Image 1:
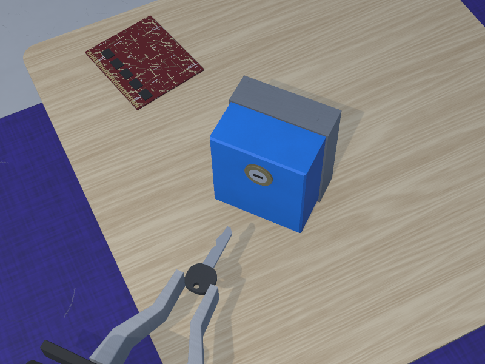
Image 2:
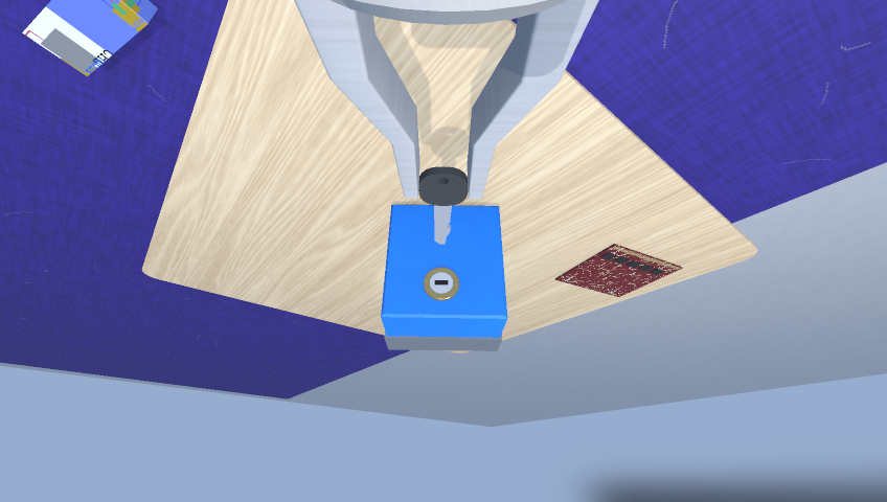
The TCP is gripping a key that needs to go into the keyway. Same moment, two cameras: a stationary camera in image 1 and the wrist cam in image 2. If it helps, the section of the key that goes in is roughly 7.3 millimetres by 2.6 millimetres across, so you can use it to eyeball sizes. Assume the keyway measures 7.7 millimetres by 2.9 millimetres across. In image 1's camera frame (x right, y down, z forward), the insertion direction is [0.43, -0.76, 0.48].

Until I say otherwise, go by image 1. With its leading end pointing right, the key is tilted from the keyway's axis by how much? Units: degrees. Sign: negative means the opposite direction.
0

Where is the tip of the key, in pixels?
(229, 227)

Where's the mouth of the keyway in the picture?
(257, 176)

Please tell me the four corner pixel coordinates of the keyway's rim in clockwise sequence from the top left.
(252, 173), (263, 177), (263, 179), (252, 175)

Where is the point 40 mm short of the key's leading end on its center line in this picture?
(200, 279)

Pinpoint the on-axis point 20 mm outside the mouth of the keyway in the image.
(245, 199)

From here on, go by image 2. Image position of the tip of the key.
(442, 242)

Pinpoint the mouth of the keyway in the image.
(441, 282)

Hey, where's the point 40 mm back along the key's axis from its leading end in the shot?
(443, 187)

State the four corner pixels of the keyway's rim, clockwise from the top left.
(434, 280), (448, 280), (448, 285), (434, 284)

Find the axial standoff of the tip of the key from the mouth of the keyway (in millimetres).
44 mm

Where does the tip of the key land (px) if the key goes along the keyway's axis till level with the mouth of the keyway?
(441, 282)

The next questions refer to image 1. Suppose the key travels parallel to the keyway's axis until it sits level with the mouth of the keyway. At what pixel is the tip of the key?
(257, 176)
